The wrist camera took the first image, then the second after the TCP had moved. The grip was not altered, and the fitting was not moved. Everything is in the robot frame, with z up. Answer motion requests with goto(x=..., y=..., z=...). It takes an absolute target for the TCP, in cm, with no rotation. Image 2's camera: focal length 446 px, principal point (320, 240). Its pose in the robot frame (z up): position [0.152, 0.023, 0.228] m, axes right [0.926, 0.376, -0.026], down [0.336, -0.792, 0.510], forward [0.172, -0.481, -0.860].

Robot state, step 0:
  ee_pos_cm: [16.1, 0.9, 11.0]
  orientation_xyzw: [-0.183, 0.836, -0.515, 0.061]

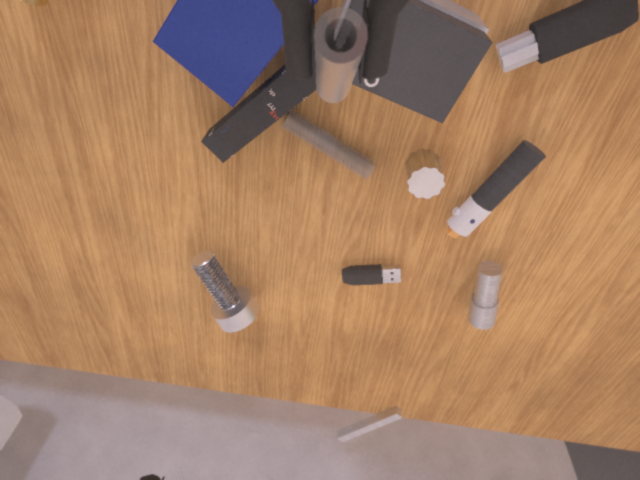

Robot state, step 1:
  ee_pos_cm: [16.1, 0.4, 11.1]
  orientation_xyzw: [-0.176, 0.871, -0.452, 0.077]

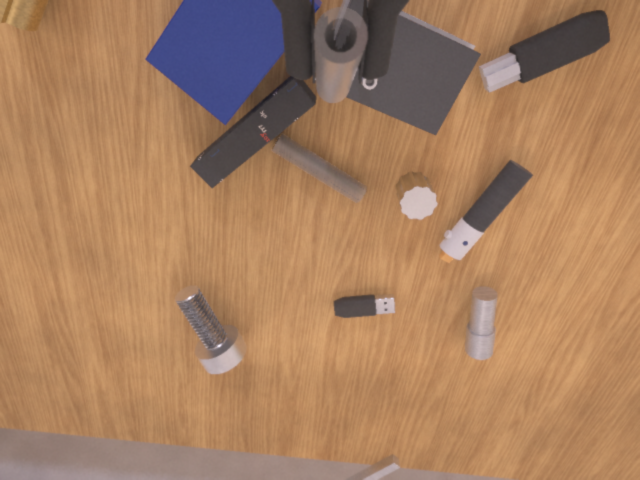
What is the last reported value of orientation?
[-0.176, 0.871, -0.452, 0.077]
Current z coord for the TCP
11.1 cm
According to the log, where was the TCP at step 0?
[16.1, 0.9, 11.0]
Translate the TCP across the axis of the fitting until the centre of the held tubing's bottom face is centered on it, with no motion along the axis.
goto(x=17.2, y=0.9, z=11.1)
